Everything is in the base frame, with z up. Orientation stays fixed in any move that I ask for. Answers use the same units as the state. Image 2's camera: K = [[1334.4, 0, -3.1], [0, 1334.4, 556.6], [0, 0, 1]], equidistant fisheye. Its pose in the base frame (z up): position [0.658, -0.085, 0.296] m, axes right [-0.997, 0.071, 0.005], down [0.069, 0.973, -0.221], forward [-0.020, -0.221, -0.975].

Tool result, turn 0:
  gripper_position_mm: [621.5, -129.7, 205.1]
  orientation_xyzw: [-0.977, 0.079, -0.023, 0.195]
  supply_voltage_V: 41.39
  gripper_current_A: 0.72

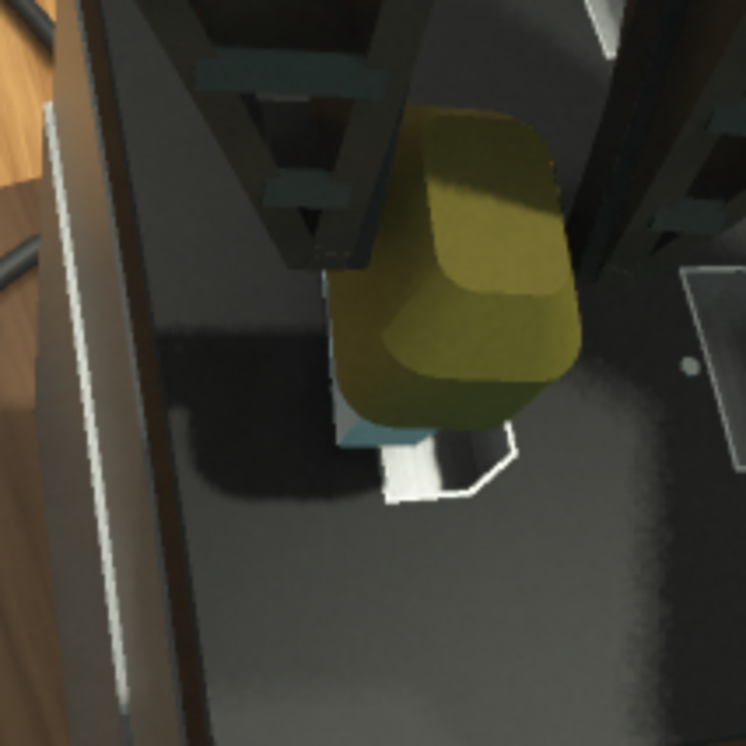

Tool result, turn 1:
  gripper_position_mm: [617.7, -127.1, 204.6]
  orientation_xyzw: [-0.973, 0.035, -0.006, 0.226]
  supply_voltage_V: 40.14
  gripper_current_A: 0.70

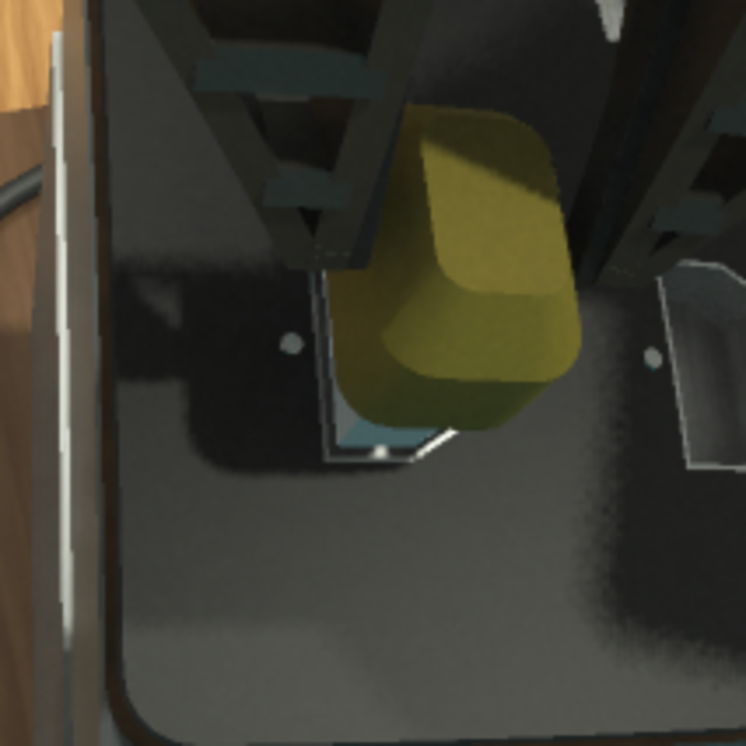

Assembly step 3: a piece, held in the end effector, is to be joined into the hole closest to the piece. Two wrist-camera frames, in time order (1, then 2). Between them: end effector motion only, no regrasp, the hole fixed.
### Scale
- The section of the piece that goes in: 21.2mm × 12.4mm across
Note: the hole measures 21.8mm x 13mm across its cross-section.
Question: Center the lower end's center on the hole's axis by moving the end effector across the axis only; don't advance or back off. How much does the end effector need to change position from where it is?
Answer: [0.0, 0.1, 0.0]
